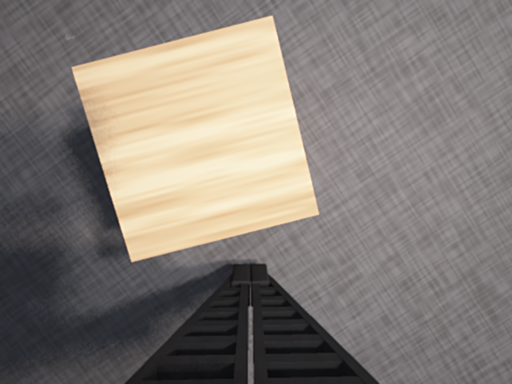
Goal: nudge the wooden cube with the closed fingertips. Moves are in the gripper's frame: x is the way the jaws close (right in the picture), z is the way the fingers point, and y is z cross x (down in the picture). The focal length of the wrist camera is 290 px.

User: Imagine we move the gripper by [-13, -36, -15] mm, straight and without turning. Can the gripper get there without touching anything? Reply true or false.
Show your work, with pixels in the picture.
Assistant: Path of the gripper's tip: [250, 274] to [216, 203]
Height above the table: 7 mm to 22 mm
After 25 mm, a finger hits the wooden cube at [165, 251].
Answer: false
